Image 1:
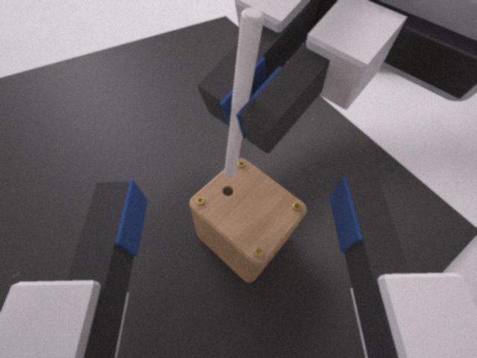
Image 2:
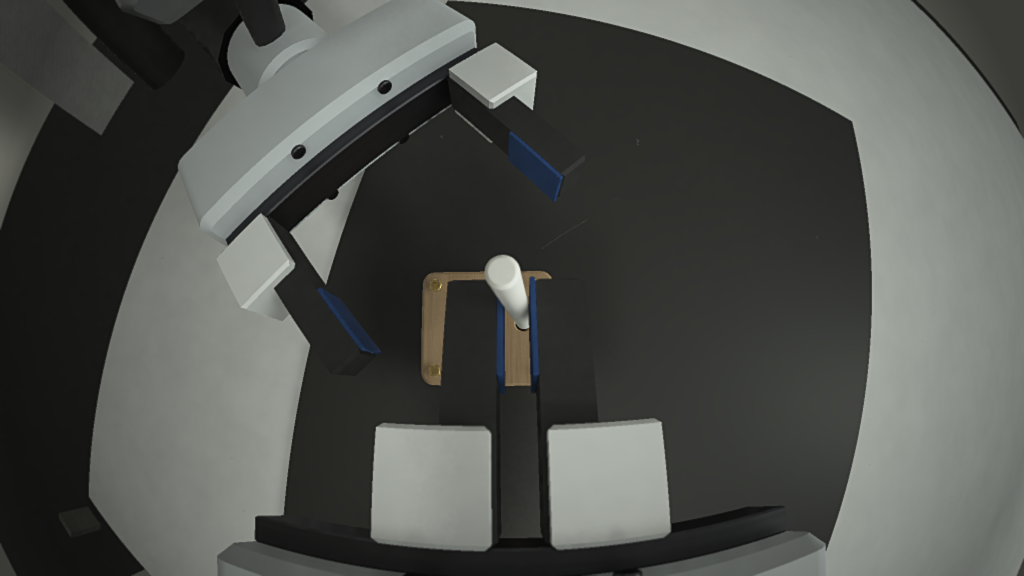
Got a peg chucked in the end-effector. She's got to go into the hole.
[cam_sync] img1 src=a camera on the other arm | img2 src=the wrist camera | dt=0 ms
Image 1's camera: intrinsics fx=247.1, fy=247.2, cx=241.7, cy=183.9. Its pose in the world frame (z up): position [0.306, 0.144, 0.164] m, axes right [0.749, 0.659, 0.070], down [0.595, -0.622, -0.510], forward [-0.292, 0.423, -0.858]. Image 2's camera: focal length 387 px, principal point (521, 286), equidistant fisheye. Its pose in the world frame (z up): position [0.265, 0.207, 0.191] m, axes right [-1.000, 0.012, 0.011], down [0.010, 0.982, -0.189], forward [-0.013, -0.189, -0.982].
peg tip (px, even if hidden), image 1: (230, 173)
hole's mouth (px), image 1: (228, 191)
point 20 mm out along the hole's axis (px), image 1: (229, 170)
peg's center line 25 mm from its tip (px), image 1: (234, 141)
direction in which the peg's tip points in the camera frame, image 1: [-0.12, 0.47, 0.87]
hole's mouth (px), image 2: (522, 323)
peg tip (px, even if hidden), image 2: (524, 321)
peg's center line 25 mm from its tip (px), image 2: (519, 311)
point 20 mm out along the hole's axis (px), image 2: (523, 317)
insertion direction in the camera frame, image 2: [-0.01, 0.19, 0.98]
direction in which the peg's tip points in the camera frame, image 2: [0.05, 0.19, 0.98]
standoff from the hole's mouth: 0.016 m
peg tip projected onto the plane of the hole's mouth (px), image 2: (523, 325)
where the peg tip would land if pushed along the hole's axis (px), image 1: (229, 189)
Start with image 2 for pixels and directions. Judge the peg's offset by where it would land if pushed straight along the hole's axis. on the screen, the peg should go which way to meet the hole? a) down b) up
b
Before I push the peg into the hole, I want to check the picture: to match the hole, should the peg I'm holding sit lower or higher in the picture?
higher
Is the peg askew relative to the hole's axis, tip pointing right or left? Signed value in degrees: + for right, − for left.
4
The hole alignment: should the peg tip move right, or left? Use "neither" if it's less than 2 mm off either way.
neither
